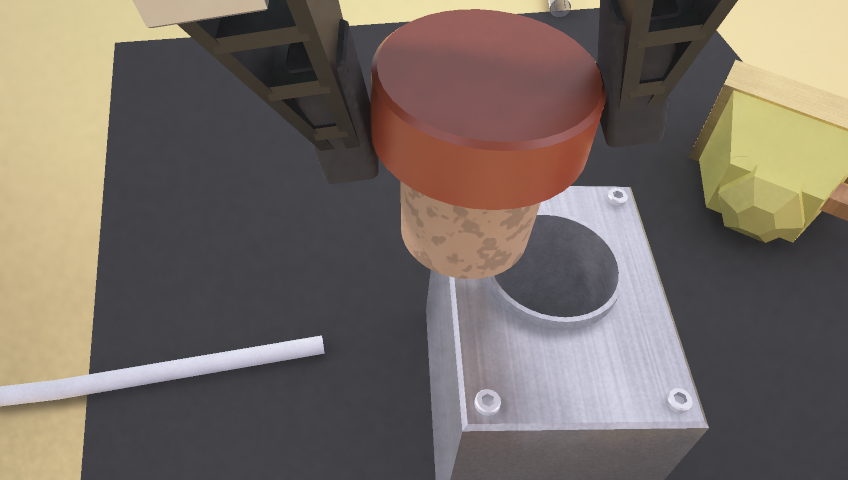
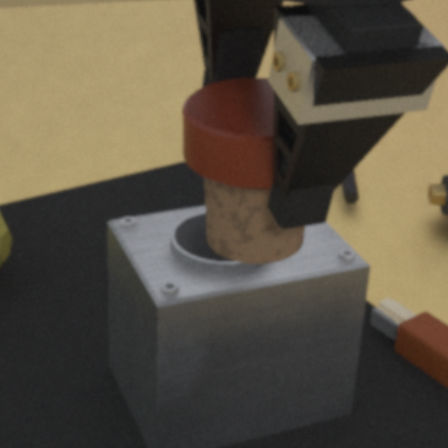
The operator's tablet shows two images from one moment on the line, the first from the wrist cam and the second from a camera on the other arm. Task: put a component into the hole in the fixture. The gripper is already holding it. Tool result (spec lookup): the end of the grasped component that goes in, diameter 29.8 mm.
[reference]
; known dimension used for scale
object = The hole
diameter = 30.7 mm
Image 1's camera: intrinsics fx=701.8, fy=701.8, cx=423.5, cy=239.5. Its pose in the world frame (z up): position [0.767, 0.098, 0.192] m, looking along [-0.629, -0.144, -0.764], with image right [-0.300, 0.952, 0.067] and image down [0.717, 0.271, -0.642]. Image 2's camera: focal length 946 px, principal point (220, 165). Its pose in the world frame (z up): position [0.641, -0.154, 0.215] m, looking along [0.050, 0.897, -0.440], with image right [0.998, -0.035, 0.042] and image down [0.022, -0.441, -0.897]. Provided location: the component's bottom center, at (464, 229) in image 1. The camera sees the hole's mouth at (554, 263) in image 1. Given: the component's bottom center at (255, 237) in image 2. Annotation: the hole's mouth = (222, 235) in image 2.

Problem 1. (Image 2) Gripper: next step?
Move the component 10 mm to the left and 21 mm further from the camera. Then push it straight in.
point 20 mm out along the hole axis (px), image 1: (573, 205)
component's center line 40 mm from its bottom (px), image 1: (488, 77)
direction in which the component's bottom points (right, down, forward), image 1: [-0.06, 0.67, 0.74]
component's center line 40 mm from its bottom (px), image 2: (259, 111)
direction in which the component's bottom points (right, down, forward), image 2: [-0.01, 0.89, 0.45]
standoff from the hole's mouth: 12 mm
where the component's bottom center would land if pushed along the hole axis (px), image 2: (252, 272)
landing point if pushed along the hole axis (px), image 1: (458, 263)
